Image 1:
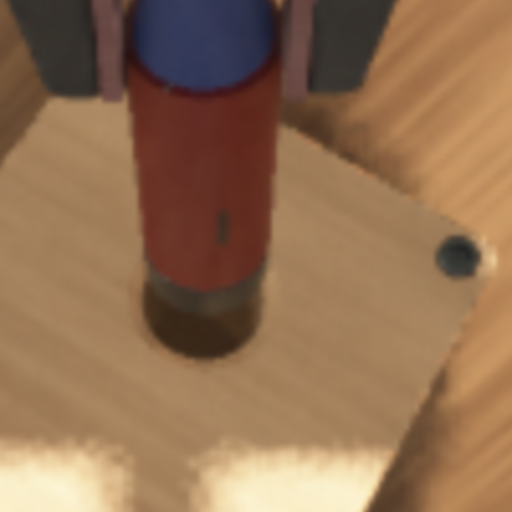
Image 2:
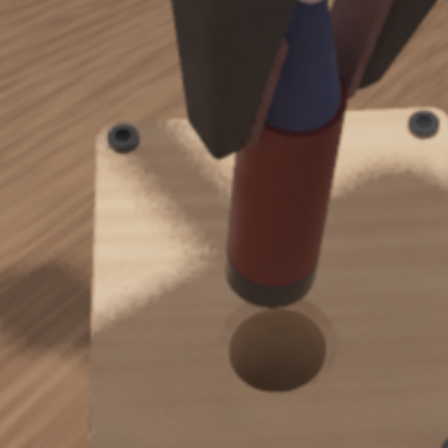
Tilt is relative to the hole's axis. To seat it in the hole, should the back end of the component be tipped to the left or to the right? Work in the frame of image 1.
right

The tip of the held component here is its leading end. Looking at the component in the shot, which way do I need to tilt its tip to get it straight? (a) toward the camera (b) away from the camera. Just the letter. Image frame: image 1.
b

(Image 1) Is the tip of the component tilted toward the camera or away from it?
toward

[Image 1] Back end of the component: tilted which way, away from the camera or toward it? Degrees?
Away from the camera, 5°

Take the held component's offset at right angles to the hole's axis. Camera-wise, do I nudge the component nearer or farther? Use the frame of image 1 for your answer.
farther
